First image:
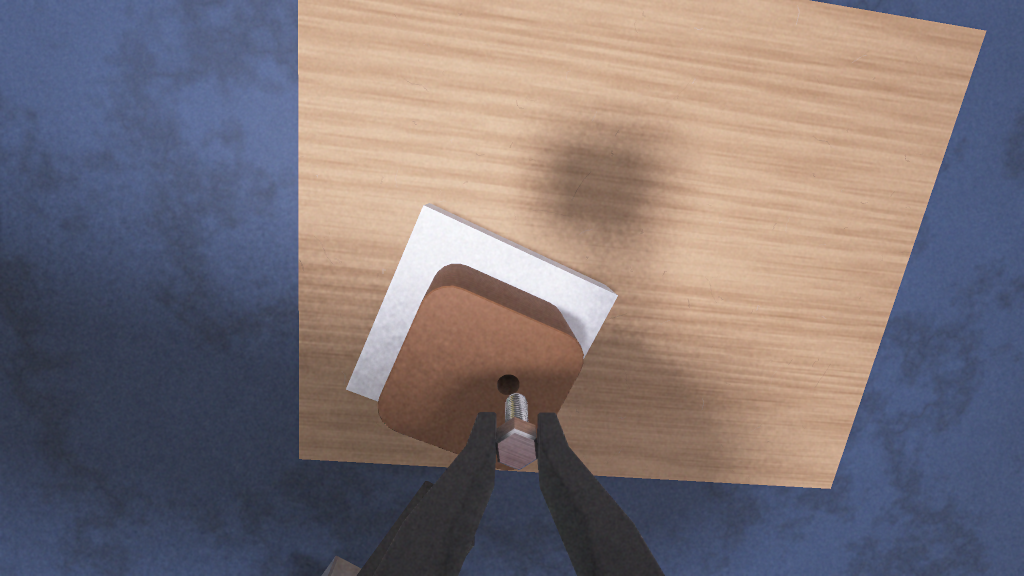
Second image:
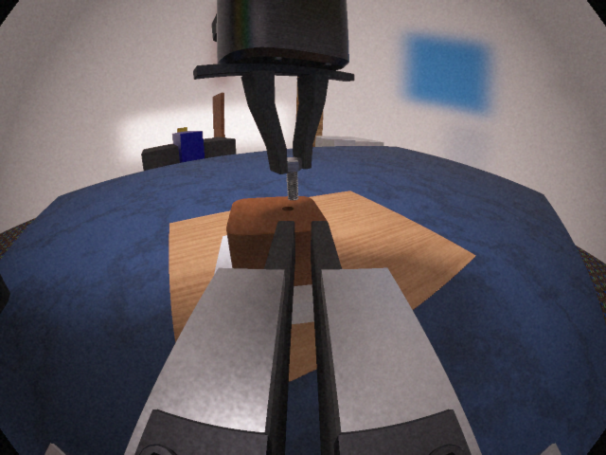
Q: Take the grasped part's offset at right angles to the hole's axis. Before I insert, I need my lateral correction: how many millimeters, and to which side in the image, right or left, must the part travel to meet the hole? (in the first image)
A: 2.0 mm, left
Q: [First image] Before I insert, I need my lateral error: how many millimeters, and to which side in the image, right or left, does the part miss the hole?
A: 2.0 mm, right
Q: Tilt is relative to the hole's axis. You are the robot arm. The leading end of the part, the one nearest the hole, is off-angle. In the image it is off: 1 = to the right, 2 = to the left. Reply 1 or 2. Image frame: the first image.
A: 1
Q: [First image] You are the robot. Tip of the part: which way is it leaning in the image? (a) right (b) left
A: a
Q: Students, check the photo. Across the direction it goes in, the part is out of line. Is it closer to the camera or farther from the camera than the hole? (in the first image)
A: Farther
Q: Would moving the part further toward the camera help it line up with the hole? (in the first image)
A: Yes
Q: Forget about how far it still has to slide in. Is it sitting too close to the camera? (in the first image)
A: No
